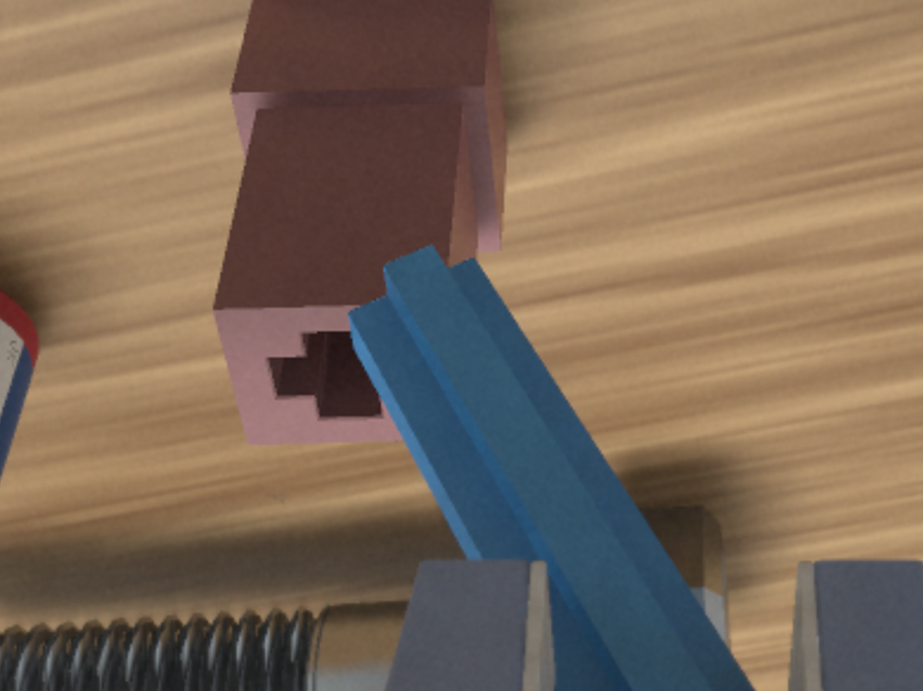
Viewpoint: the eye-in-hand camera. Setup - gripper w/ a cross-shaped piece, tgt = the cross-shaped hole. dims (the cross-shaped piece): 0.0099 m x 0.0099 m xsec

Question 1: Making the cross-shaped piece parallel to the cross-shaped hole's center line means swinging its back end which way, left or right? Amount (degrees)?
left, 28°
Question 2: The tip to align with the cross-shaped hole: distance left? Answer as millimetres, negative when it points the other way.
4.4
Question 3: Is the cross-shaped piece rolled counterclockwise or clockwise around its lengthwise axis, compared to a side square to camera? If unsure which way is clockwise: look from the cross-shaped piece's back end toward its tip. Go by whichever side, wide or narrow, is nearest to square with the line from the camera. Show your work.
Across its tip, its midline runs from (354, 322) to (467, 273)
Square to the camera, that would run from (358, 332) to (464, 263)
So it's rolled about 15° clockwise
Answer: clockwise
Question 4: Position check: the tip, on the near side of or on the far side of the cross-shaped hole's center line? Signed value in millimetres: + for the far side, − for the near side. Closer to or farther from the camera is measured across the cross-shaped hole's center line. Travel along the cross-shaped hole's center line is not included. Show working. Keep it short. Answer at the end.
Tip at (411, 297), cross-shaped hole at (342, 376)
Gap along the axis ≈ 4.4 mm
Pushed straight in, it lands at (417, 249)
Its miss has a component of 133.7 px to the near side
Scale that way ≈ 8.1 px/mm
Offset = 133.7 / 8.1 = 16.5 mm
Answer: -16.5
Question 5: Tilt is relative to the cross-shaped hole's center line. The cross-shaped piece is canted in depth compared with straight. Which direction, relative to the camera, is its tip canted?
Away from the camera
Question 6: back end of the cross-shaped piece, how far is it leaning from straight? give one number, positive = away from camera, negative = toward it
-9°
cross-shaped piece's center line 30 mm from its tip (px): (609, 629)
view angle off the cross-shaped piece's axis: 50°
